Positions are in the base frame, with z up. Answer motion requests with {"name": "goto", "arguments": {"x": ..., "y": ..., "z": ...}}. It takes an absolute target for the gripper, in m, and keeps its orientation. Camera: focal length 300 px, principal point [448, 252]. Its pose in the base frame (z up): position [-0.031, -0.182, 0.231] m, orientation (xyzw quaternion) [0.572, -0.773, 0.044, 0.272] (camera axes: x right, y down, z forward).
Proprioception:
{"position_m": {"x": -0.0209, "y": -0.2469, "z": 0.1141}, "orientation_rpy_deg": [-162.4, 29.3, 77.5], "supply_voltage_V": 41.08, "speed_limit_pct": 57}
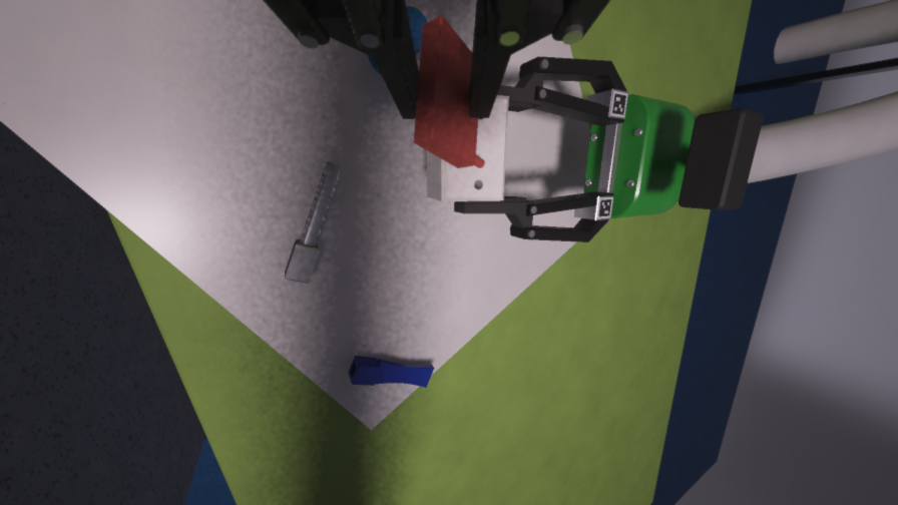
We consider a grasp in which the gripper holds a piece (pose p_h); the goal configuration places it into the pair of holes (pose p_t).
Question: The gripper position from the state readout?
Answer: {"x": -0.0209, "y": -0.2469, "z": 0.1141}
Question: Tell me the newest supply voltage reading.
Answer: 41.08 V
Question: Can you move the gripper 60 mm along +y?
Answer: {"name": "goto", "arguments": {"x": -0.0209, "y": -0.1869, "z": 0.1141}}
